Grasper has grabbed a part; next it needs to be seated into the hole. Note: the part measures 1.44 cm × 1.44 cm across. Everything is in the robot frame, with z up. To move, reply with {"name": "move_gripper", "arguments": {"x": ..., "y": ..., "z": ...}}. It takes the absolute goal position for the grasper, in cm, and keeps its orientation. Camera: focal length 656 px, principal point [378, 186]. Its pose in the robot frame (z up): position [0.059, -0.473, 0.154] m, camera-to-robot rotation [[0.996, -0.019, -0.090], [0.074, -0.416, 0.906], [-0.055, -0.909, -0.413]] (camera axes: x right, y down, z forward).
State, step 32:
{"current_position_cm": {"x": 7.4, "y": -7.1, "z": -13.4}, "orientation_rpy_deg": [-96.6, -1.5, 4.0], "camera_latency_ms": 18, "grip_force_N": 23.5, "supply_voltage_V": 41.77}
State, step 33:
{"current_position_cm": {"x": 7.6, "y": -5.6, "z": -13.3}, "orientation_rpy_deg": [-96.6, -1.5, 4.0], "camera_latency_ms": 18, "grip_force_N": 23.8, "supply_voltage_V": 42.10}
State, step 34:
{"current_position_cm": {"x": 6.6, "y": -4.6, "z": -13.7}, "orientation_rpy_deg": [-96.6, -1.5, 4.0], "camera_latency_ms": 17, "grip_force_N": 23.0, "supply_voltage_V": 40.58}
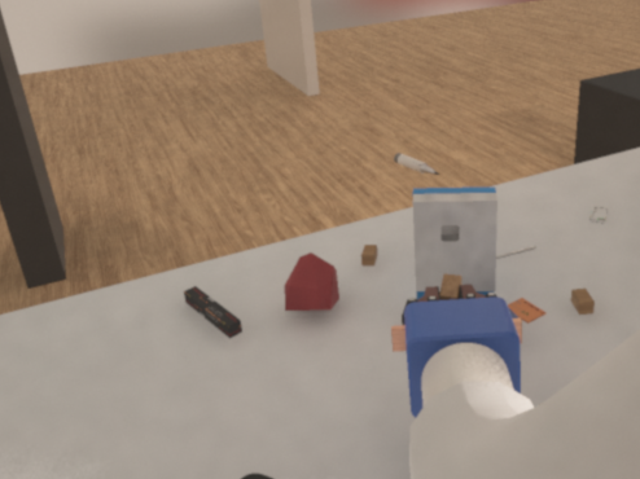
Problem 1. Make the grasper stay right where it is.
{"name": "move_gripper", "arguments": {"x": 6.6, "y": -4.6, "z": -13.7}}
